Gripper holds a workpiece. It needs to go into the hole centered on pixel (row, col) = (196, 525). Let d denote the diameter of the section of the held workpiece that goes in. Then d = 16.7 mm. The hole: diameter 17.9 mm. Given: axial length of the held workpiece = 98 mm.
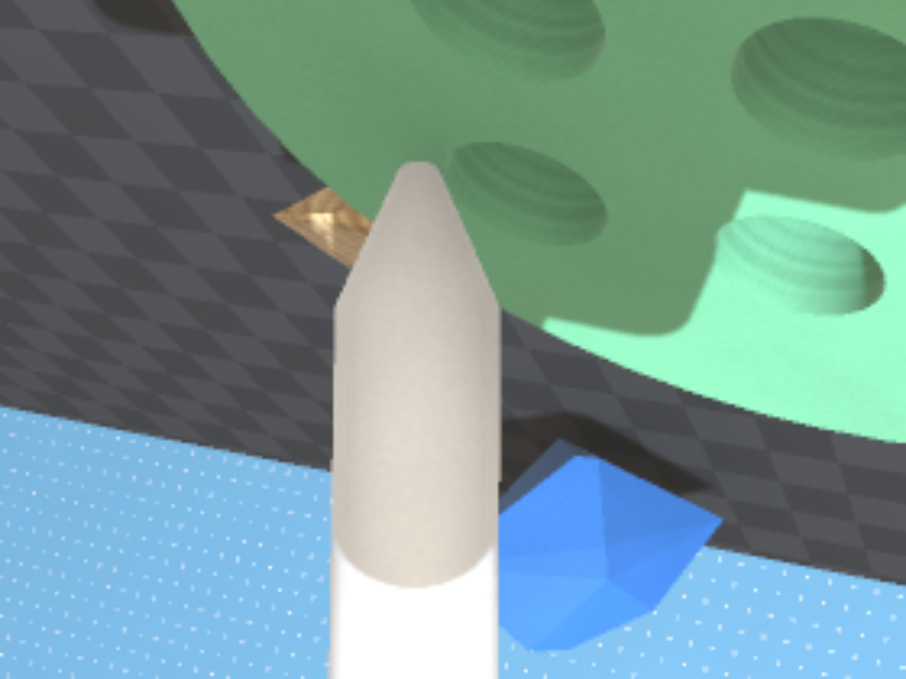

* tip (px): (418, 172)
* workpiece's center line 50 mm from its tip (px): (413, 650)
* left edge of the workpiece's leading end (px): (398, 170)
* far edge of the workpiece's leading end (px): (416, 182)
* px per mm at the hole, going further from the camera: 4.8
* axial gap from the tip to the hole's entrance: 2.0 mm
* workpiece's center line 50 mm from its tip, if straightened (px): (249, 622)
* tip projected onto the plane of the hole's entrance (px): (425, 154)

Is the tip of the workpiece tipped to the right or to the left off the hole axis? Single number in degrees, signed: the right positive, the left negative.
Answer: -19

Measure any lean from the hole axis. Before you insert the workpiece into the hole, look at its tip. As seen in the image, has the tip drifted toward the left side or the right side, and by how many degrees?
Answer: The left side, 19 degrees

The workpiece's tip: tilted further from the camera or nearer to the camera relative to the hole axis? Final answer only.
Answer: further

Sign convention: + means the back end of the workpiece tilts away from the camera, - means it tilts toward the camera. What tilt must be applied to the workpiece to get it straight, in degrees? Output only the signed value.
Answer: +3
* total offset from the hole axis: 11.1 mm
